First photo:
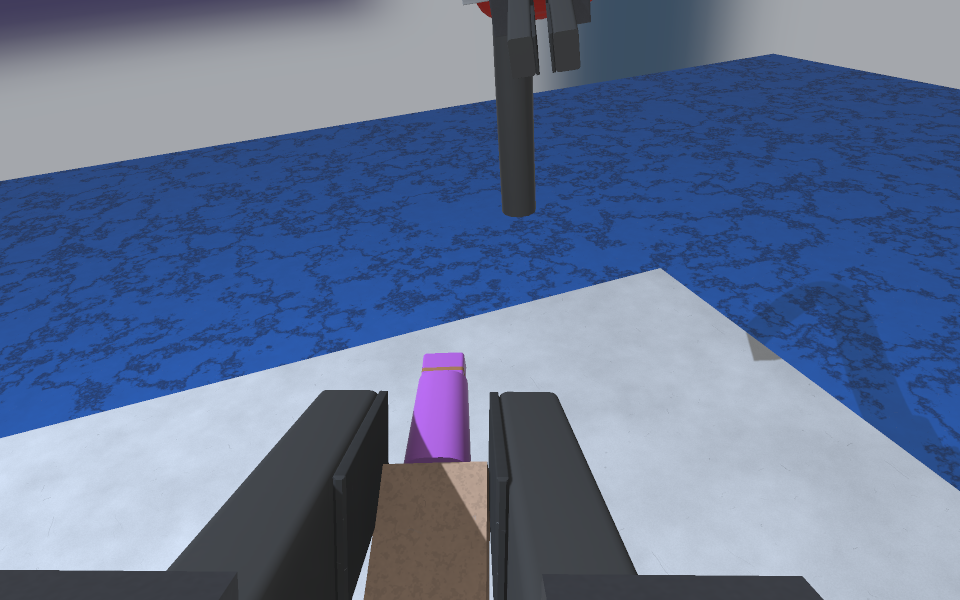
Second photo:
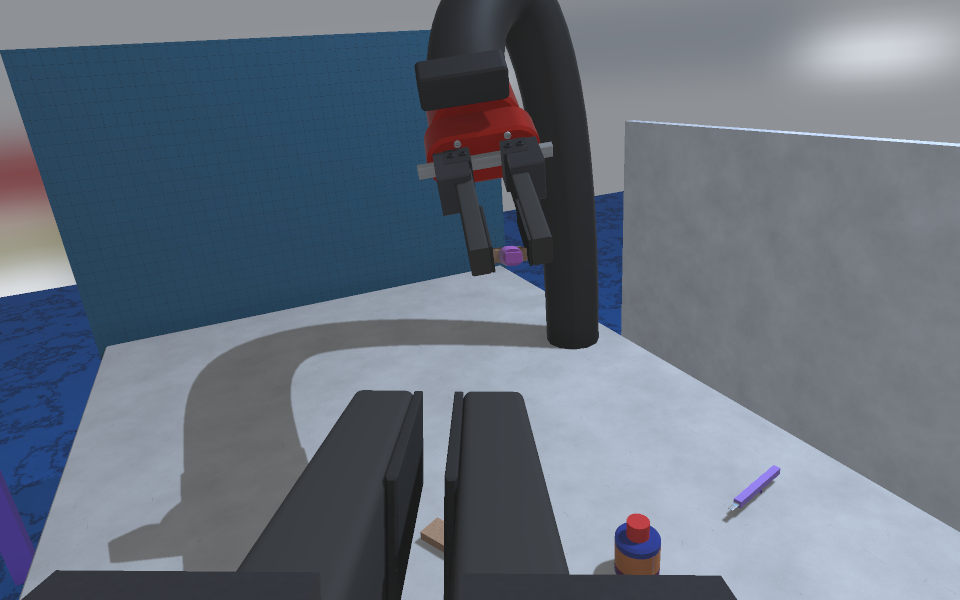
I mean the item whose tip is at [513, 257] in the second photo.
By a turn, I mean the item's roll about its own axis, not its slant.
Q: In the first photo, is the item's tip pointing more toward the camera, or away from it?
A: Away
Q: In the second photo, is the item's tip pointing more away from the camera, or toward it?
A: Toward
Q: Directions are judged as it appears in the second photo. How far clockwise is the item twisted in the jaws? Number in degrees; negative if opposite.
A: +6
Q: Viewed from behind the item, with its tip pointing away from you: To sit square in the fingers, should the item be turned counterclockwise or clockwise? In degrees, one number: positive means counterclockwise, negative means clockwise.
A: -6
